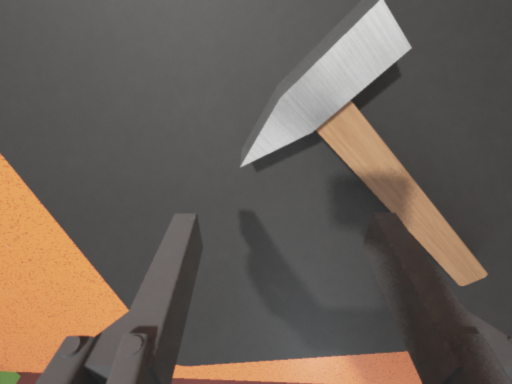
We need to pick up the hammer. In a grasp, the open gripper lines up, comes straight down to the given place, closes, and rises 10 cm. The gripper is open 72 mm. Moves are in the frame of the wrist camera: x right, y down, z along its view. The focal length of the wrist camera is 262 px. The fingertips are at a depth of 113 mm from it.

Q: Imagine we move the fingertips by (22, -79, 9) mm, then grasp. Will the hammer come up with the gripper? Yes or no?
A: Yes

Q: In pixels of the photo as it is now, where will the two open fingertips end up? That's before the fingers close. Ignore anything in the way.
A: (251, 59) and (406, 56)

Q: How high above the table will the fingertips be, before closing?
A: 5 mm
